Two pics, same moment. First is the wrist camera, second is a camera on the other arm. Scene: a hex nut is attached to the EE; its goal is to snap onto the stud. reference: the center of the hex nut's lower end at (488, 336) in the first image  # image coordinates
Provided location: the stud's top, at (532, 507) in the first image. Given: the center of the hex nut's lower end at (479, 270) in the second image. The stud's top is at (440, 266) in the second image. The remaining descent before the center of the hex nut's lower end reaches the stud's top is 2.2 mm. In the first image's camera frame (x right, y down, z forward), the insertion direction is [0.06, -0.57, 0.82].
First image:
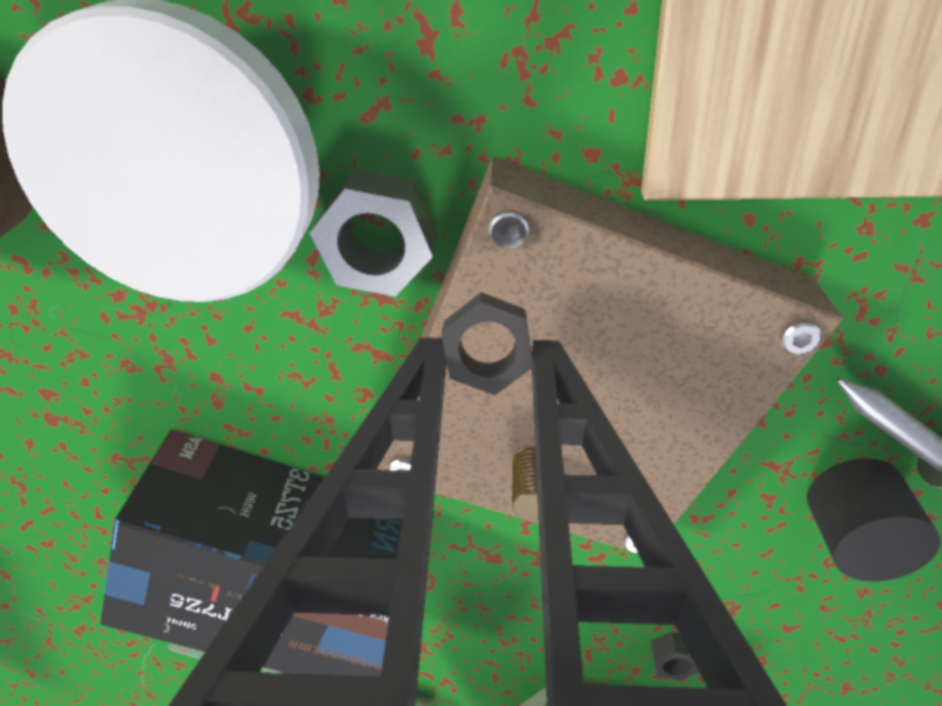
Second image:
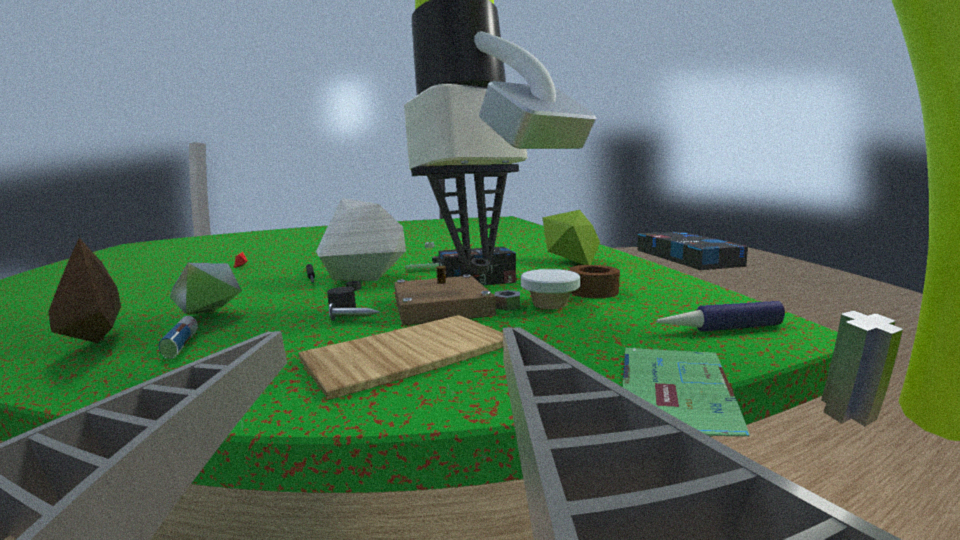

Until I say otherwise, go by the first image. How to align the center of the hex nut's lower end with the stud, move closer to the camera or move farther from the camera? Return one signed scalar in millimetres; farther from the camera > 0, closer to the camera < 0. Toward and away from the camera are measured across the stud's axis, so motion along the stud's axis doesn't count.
+41.2
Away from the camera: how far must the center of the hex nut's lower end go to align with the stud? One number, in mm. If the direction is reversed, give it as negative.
+41.2
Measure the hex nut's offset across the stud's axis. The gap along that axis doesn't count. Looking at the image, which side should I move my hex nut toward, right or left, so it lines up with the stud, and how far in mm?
Right, 7.9 mm
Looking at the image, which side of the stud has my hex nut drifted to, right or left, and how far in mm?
Left, 7.9 mm
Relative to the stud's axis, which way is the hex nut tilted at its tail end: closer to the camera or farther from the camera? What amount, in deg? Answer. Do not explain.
17° closer
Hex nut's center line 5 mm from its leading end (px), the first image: (487, 346)
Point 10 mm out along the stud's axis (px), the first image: (532, 549)
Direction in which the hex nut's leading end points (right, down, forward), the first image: [0.03, -0.31, 0.95]
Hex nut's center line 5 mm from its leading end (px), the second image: (480, 264)
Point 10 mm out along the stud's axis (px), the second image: (440, 254)
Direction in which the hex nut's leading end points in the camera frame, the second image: [-0.13, 0.89, 0.44]
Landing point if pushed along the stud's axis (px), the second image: (479, 273)
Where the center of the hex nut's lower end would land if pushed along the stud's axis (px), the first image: (488, 329)
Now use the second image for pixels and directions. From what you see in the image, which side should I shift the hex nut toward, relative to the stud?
The left
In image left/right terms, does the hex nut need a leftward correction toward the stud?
Yes
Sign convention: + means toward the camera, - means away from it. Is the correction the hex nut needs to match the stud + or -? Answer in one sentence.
The correction is -.
